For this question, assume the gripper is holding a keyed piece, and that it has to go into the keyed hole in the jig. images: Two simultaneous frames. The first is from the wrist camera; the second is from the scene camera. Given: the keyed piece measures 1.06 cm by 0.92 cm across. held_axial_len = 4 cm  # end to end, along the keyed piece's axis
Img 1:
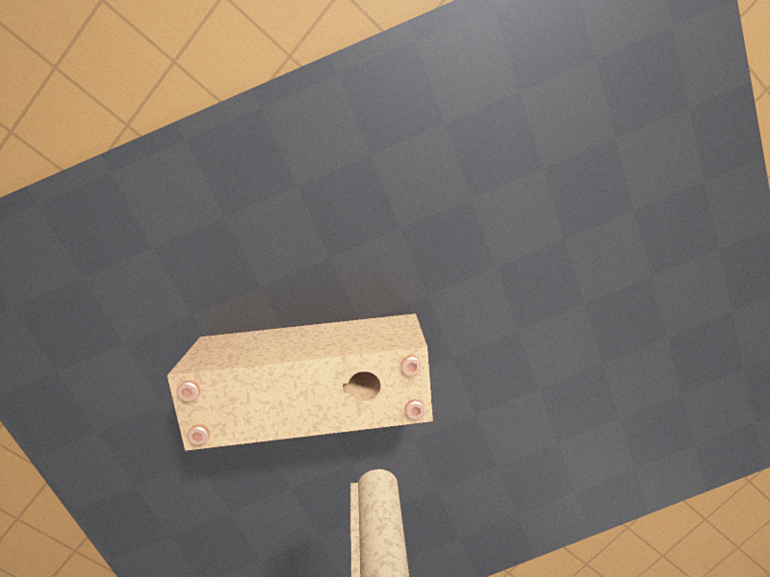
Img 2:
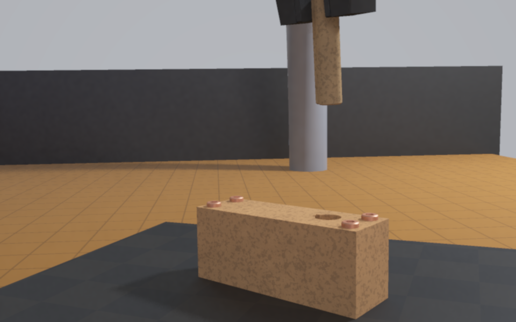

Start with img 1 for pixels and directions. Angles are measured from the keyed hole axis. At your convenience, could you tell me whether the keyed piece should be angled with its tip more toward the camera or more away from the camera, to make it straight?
Away

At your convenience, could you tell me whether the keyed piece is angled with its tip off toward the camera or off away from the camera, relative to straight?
Toward

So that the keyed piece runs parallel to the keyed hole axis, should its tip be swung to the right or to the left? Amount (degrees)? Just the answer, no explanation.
1° right

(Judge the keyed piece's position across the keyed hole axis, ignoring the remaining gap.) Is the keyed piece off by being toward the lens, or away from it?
Away from the lens, 1.8 mm.

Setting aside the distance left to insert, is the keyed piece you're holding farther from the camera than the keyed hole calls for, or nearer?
Farther
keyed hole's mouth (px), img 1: (364, 386)
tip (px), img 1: (377, 483)
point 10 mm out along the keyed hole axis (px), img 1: (364, 402)
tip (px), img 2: (330, 104)
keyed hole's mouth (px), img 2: (327, 217)
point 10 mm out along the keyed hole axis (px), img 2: (327, 192)
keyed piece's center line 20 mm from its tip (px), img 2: (328, 51)
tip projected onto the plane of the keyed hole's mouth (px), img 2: (330, 218)
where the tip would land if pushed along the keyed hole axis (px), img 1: (372, 391)

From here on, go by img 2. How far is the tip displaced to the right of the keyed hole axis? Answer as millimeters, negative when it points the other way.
1.0

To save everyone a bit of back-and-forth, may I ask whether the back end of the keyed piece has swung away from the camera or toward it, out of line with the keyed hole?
Toward

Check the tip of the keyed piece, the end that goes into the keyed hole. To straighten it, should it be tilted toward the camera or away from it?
Toward the camera
